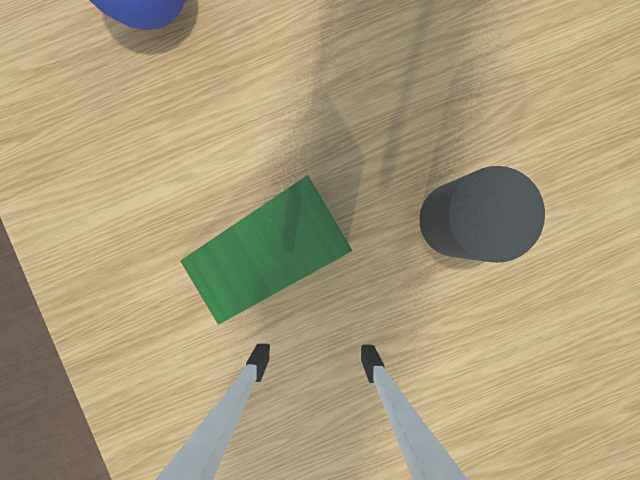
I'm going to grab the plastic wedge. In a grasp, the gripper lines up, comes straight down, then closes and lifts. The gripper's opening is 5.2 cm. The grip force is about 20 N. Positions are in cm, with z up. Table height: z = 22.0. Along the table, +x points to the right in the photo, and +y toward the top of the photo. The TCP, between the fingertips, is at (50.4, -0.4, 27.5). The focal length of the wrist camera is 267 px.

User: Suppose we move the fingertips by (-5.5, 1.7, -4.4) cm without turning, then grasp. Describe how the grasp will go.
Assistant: It slips out as the fingers close.

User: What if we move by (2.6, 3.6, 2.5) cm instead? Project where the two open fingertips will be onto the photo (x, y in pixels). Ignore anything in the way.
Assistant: (315, 298) and (423, 299)

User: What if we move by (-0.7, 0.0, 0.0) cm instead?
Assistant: (258, 351) and (349, 352)

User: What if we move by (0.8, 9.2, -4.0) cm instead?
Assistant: (290, 200) and (362, 201)

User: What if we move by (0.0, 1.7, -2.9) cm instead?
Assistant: (277, 308) and (354, 309)

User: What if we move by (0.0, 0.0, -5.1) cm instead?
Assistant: (281, 323) and (350, 324)
